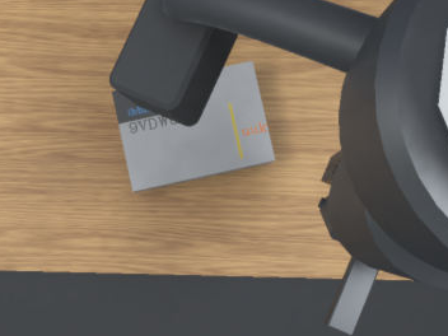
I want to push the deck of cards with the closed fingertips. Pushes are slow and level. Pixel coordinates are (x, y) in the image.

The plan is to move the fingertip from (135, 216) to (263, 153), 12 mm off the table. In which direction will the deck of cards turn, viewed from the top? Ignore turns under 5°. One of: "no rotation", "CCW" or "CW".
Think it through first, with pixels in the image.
In the image, it goes mostly right.
The center of mass is at (193, 127).
The push's line passes below the center of mass.
Pushing right, below the center of mass, turns it counterclockwise.
Answer: CCW
